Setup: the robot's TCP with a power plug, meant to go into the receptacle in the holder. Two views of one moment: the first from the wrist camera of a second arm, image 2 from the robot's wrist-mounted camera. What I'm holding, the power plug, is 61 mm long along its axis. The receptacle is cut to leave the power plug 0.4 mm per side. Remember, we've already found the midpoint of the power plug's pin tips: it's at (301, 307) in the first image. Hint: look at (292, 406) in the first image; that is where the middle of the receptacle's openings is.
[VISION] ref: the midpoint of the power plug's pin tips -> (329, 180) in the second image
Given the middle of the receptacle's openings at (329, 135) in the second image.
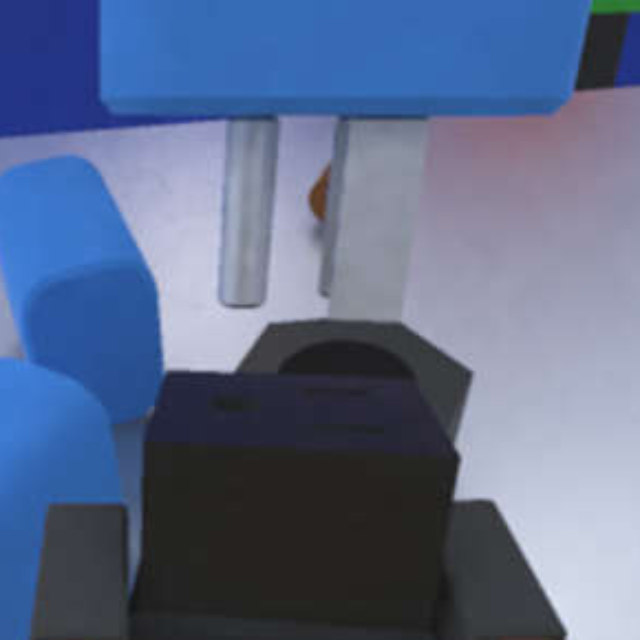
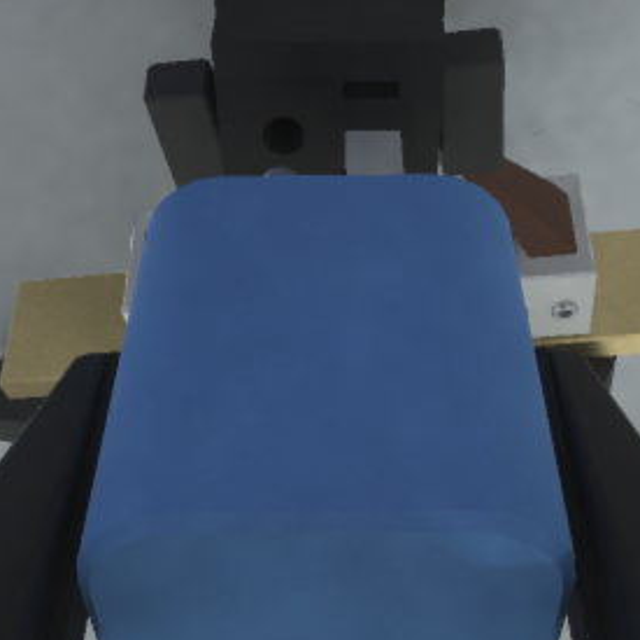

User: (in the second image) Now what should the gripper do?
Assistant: It's lined up and straight, so slide it straight in.
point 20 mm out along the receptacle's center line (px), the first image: (312, 198)
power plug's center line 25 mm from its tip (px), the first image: (330, 9)
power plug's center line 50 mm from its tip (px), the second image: (327, 513)
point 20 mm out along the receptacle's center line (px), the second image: (329, 231)
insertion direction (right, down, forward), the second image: [0.00, -0.70, 0.71]
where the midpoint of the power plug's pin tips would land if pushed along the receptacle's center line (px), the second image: (329, 135)
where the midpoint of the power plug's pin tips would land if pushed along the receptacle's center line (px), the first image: (292, 406)
